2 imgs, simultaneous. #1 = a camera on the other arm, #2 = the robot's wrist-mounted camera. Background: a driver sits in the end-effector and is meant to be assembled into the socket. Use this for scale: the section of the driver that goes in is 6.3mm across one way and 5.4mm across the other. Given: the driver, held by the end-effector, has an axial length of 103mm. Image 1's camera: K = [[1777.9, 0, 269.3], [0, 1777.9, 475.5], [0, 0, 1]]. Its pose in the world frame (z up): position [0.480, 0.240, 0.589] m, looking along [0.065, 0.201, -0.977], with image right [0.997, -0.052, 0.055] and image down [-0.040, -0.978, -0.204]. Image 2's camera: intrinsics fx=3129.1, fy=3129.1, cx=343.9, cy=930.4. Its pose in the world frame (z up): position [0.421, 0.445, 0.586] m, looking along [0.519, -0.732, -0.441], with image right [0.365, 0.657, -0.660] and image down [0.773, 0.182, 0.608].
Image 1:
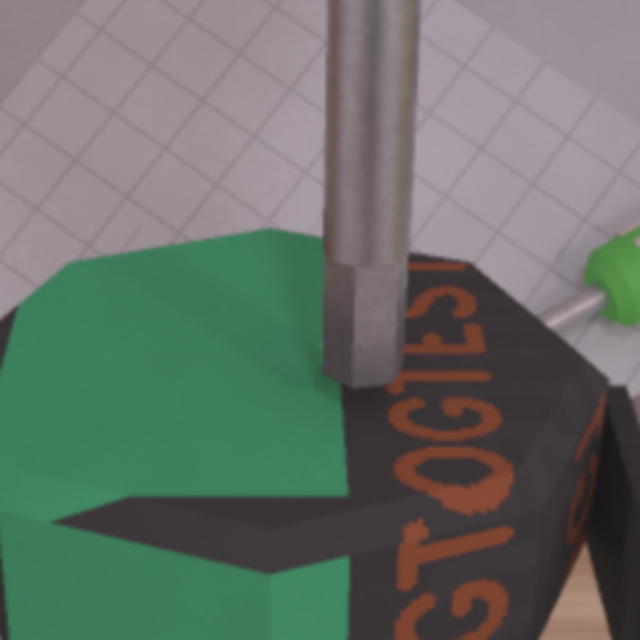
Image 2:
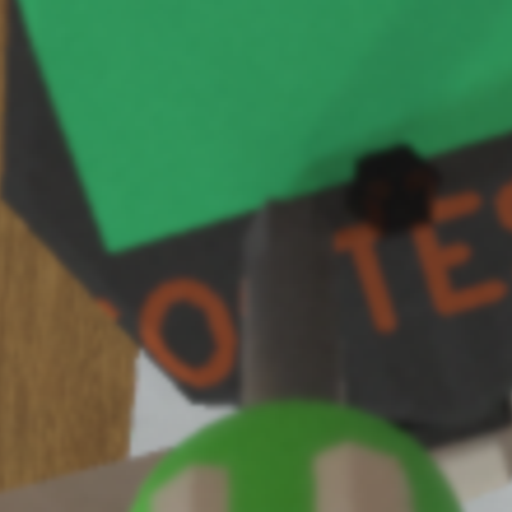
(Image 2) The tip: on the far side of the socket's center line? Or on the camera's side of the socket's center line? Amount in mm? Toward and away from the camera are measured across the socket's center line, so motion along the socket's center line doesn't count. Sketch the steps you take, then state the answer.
Image 2: tip at [290, 233], socket at [395, 190]
Image 1: tip at [362, 372], socket at [360, 355]
Let g be the gap along the axis, d the offset away from image 2's camera, and s the offset to the right in image 2
s ≈ -7.6 mm
In image 2 it looks 2.0 mm out along the axis: 0.35 g + 0.94 d + 0.05 s = 2.0
In image 1 it looks -1.3 mm out along the axis: 0.88 g - 0.08 d + 0.46 s = -1.3
Solving: g = 2.6 mm, d = 1.6 mm
Final answer: Far side, 1.6 mm
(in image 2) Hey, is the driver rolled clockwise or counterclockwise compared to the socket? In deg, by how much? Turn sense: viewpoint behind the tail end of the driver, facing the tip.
Clockwise, 16 degrees
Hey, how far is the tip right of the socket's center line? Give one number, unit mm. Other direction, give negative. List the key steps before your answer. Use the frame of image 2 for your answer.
Tip at [290, 233], socket at [395, 190]
Gap along the axis ≈ 2.6 mm
Pushed straight in, it lands at [289, 219]
Its miss has a component of 107.4 px left
Scale that way ≈ 14.19 px/mm
Offset = 107.4 / 14.19 = 7.6 mm
Final answer: -7.6
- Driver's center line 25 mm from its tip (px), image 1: [372, 42]
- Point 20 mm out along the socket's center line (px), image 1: [368, 111]
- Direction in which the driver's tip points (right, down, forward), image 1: [0.00, 0.85, 0.53]
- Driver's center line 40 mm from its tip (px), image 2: [295, 478]
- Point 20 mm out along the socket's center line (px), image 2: [406, 299]
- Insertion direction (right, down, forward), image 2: [-0.02, -0.55, 0.83]
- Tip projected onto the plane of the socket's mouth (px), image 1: [361, 403]
